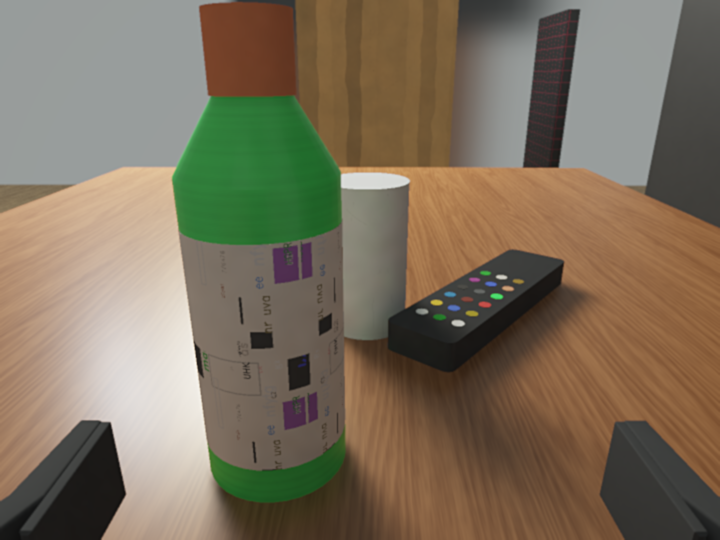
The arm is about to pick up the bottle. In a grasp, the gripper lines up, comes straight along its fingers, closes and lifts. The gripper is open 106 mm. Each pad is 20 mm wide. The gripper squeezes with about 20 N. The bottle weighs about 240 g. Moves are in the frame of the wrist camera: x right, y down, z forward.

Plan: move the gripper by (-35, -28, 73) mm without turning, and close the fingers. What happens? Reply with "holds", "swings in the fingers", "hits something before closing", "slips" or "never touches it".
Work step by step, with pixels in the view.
Open fingertips: (116, 307) and (410, 306)
Their height above the table: 70 mm
Way in: clear.
The fingers overlap it by 21 mm from their tips.
Width at the pads: 53 mm
Once gripped, the pads press on it about 15° from head-on.
Weight: about 240 g
Center of mass: (267, 299)
The pads can hold that.
Answer: holds

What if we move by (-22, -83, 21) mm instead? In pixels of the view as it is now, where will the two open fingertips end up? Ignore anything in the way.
(75, 107) and (482, 106)
